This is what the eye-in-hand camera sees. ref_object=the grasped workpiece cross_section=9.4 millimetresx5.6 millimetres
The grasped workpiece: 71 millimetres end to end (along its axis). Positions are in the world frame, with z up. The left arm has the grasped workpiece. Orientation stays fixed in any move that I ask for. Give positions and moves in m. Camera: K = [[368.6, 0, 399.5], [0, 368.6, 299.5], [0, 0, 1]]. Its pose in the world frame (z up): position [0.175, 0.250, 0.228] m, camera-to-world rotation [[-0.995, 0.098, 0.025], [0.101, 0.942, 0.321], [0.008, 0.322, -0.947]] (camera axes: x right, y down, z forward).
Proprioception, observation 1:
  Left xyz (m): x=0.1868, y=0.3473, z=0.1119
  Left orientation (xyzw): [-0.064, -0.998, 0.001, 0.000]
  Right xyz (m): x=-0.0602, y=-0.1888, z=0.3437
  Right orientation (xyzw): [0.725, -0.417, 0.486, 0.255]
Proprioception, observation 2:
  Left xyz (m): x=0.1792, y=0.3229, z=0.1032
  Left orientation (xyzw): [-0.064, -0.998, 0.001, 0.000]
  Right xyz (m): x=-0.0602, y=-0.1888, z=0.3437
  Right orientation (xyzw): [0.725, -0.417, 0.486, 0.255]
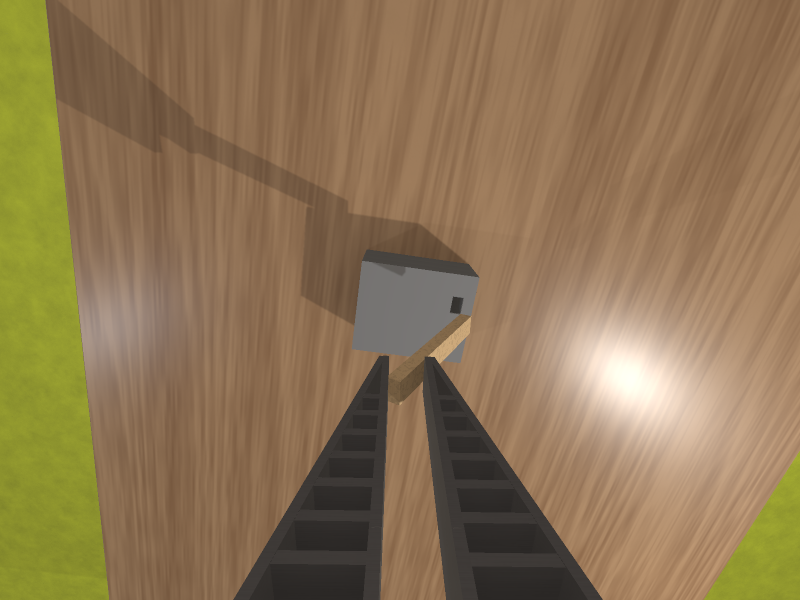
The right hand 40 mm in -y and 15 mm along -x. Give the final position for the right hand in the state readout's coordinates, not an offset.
x=-0.0752, y=-0.2288, z=0.3437
